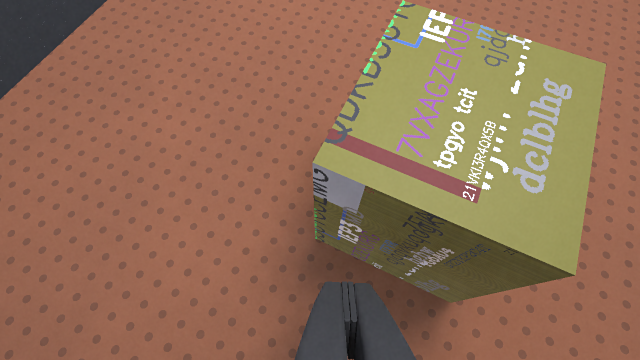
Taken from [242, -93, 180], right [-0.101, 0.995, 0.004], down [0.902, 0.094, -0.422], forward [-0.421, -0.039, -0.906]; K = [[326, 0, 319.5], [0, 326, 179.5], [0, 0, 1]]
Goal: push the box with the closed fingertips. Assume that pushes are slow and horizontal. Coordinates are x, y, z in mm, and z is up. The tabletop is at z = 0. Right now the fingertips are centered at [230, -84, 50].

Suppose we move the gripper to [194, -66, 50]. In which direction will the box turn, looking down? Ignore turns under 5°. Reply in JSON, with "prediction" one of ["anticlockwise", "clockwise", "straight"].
{"prediction": "straight"}

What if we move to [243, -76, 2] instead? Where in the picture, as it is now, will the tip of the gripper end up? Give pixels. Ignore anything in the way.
[354, 339]

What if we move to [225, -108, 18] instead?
[291, 290]
